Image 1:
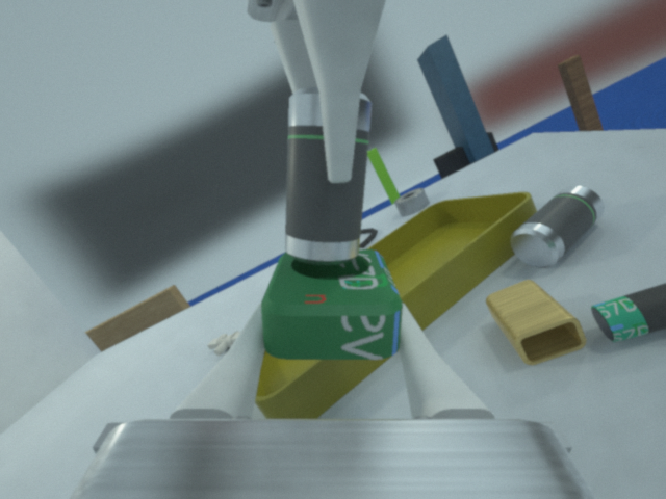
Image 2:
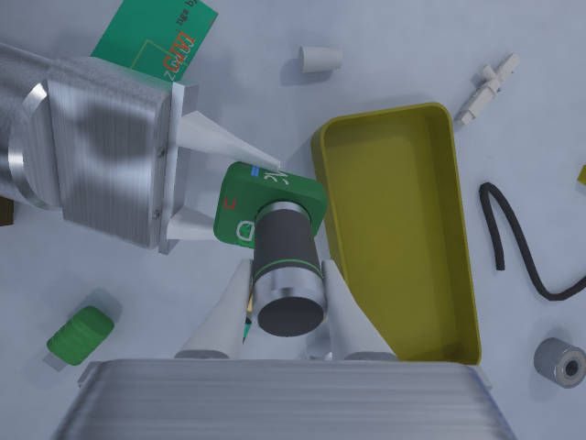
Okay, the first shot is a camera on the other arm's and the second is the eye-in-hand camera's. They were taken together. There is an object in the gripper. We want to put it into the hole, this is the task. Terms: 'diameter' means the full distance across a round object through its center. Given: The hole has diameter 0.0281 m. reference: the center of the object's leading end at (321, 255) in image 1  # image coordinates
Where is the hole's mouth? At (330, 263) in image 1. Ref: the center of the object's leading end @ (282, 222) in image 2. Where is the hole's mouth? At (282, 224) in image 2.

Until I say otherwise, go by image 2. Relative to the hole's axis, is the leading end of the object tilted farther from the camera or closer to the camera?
Closer
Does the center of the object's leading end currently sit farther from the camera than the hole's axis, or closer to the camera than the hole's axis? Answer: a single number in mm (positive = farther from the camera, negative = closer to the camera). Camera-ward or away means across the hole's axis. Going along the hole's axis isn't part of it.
-3.3
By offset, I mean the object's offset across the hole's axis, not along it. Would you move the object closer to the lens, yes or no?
No
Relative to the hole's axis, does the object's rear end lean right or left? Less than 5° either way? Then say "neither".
neither
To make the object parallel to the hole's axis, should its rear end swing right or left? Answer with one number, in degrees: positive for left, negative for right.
3
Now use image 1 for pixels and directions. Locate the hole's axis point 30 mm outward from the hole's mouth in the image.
(330, 178)
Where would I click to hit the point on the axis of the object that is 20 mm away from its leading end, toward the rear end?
(325, 198)
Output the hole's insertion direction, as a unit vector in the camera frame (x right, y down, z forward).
[0.00, 0.95, 0.31]
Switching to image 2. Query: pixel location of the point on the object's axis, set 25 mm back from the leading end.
(285, 259)
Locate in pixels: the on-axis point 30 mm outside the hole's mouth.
(283, 264)
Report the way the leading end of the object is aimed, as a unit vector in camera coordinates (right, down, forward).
[-0.07, -0.58, 0.81]
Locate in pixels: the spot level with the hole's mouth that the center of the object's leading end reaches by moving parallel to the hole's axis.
(282, 218)
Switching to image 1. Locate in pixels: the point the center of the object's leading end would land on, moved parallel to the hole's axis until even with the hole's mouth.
(321, 264)
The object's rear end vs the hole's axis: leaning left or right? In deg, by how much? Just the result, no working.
4° right
